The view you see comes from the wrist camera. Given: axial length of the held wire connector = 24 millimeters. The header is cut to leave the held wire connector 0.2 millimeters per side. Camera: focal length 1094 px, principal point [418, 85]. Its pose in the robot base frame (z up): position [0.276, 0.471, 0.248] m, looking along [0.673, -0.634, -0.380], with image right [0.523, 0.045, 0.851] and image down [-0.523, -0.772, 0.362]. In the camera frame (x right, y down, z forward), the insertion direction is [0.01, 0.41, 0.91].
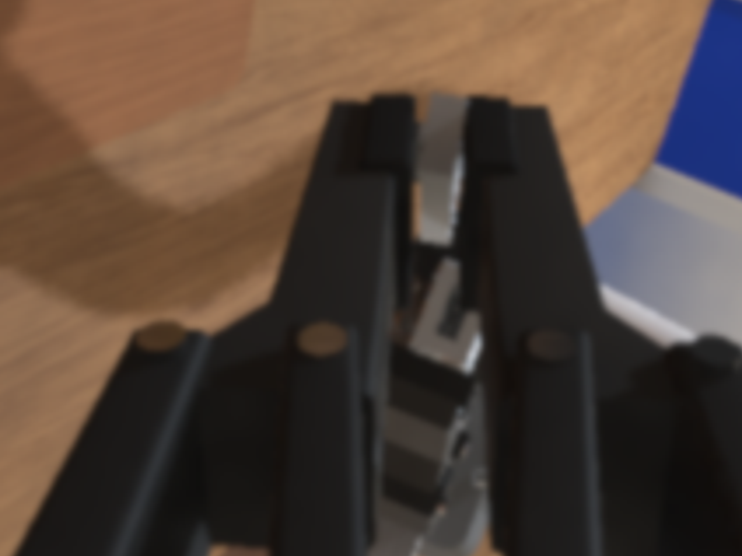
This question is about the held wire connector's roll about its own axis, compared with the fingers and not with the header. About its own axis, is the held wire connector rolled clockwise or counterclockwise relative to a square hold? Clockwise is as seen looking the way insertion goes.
clockwise
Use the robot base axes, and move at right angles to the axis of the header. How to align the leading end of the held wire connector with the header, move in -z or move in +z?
+z
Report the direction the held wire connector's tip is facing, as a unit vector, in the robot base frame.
[0.29, -0.95, -0.13]
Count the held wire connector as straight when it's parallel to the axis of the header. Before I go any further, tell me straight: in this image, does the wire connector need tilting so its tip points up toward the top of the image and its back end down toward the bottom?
Yes
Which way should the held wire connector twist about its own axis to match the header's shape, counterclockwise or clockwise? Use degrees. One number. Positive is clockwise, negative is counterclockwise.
13
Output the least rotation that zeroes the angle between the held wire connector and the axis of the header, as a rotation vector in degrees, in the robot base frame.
[3, 0, 7]
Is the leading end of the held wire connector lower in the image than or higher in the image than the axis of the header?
higher
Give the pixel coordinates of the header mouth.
[454, 311]
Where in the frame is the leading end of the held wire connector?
[439, 210]
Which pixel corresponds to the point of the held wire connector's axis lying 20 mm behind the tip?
[442, 148]
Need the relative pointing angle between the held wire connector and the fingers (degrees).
57°
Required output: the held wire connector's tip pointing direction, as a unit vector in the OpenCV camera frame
[0.00, 0.53, 0.85]
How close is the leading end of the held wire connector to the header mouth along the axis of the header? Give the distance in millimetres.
Unclear when looking along the axis: about 45 to 69 mm. A look from the side would help.
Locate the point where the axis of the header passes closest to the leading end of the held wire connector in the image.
[462, 222]
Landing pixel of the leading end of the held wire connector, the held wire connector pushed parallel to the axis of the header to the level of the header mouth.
[438, 302]
